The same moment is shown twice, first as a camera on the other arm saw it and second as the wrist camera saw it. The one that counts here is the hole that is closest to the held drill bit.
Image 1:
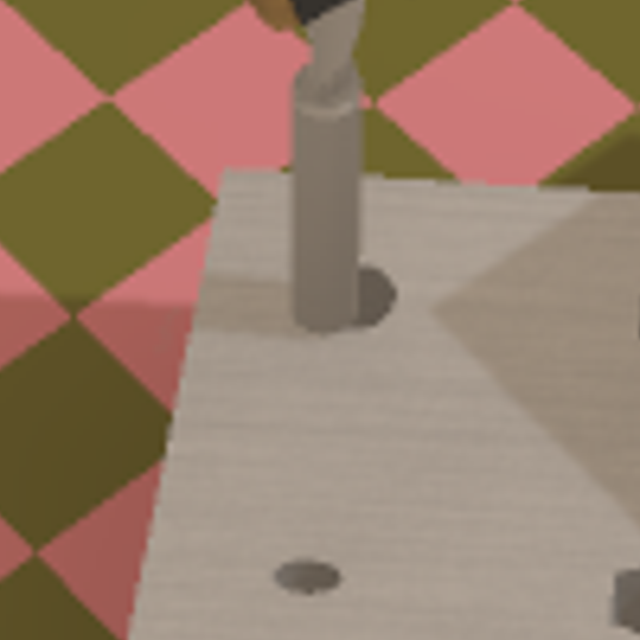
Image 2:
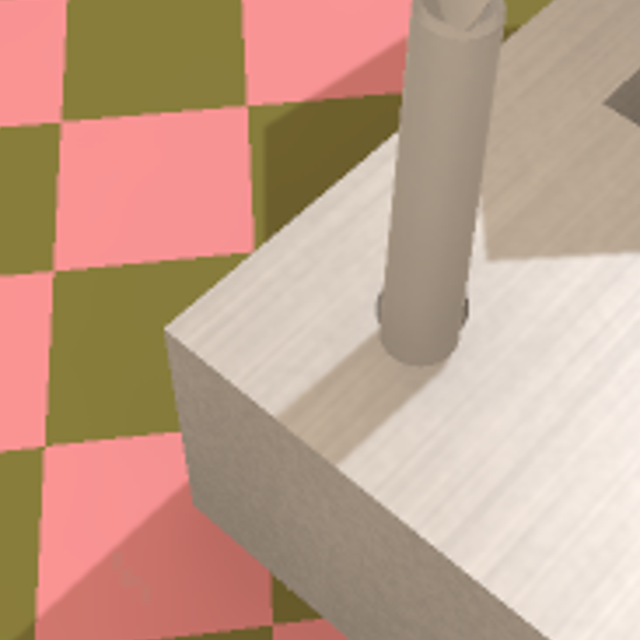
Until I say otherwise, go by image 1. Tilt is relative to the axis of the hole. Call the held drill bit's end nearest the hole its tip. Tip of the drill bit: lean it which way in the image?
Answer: Right

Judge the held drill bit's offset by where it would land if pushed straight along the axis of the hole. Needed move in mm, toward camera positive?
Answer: -0.9 mm

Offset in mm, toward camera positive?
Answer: 0.9 mm

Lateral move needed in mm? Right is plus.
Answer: 2.2 mm

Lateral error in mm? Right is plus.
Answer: -2.2 mm

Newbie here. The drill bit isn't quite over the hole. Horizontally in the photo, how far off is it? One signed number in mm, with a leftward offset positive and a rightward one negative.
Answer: +2.2 mm

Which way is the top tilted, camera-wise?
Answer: Toward the camera.

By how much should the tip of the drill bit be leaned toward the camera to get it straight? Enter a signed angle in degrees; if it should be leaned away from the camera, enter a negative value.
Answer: 3°

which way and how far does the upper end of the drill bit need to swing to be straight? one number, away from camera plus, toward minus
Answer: +3°
